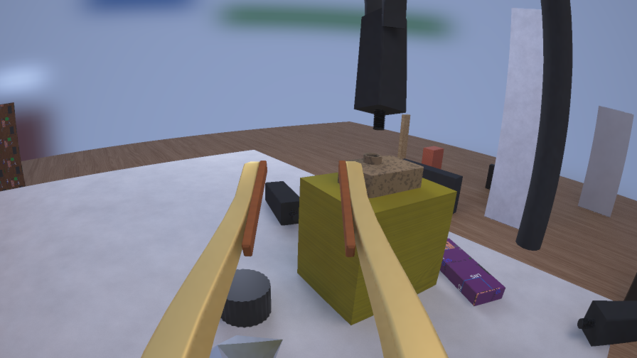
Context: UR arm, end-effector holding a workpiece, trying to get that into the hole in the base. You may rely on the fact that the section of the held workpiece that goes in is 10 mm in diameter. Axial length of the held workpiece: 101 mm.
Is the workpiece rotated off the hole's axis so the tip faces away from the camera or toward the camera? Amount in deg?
18 deg toward

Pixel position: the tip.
(378, 129)

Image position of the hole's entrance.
(372, 155)

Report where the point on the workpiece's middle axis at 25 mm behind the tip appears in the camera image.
(380, 99)

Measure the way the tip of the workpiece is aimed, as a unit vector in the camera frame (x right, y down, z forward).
[-0.08, 1.00, 0.01]

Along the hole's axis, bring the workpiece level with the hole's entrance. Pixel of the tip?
(375, 158)

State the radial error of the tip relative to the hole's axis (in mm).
12.0
